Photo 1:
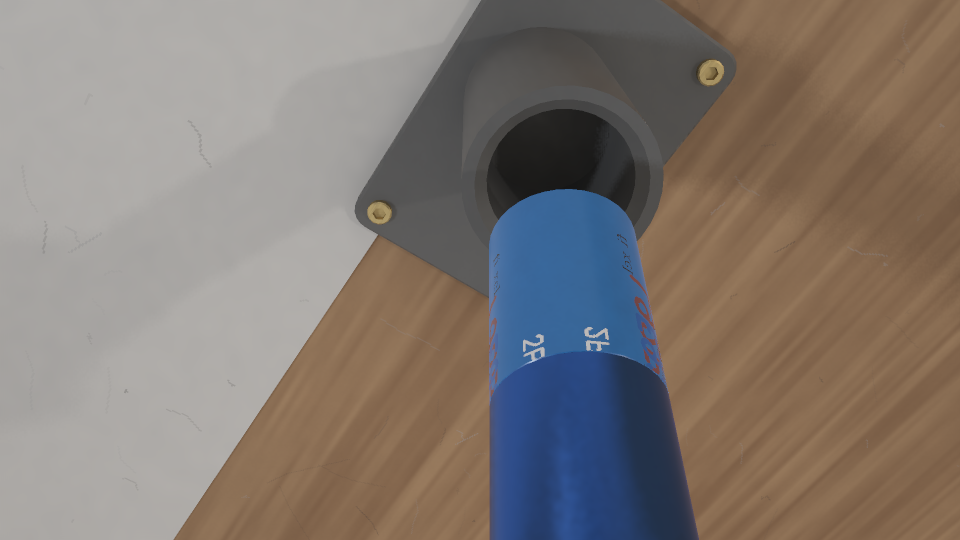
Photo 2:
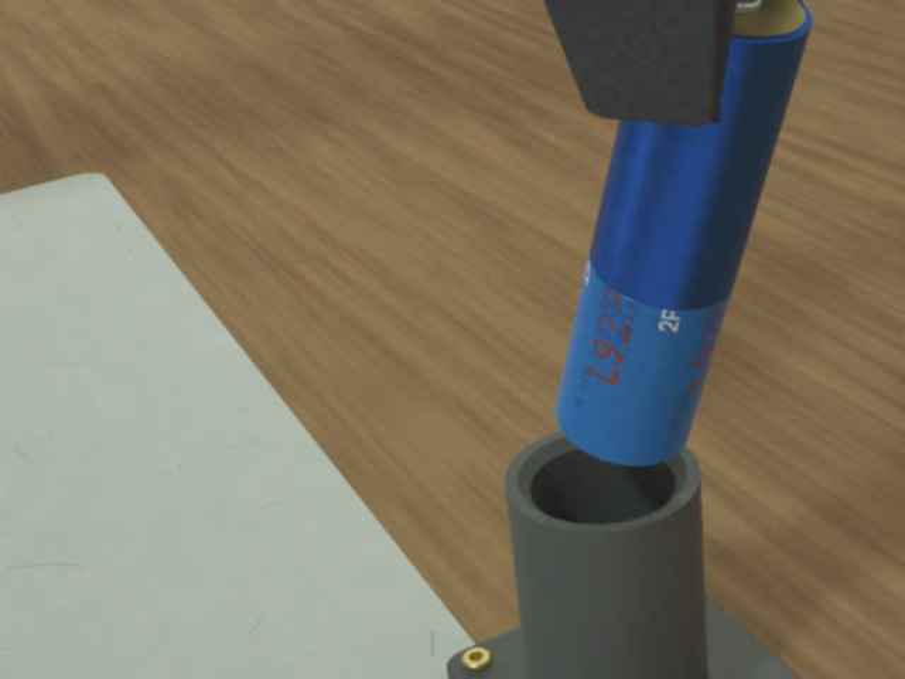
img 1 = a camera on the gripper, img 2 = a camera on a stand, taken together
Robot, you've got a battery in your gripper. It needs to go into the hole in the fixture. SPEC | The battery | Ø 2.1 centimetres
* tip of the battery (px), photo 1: [561, 245]
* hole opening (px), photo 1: [562, 186]
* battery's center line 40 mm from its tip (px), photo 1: [587, 491]
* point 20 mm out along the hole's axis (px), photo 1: [577, 240]
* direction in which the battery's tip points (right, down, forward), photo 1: [0.02, -0.69, 0.72]
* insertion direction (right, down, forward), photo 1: [0.00, -0.46, 0.89]
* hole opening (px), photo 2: [601, 474]
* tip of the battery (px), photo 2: [621, 421]
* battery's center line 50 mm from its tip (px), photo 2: [695, 139]
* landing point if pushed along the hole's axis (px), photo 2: [625, 484]
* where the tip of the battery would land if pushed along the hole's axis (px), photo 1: [554, 214]

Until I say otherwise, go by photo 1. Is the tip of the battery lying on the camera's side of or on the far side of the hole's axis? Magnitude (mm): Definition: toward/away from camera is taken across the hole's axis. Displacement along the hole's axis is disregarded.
far side, 4.2 mm

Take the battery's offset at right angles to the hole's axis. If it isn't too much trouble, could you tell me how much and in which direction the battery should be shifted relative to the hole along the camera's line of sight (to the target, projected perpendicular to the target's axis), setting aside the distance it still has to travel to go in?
4.2 mm toward the camera

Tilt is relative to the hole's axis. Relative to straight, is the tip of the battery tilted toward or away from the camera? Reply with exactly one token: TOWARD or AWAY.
TOWARD

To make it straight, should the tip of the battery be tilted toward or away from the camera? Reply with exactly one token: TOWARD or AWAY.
AWAY

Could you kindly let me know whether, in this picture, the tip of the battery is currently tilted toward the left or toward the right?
The tip is tilted toward the right.
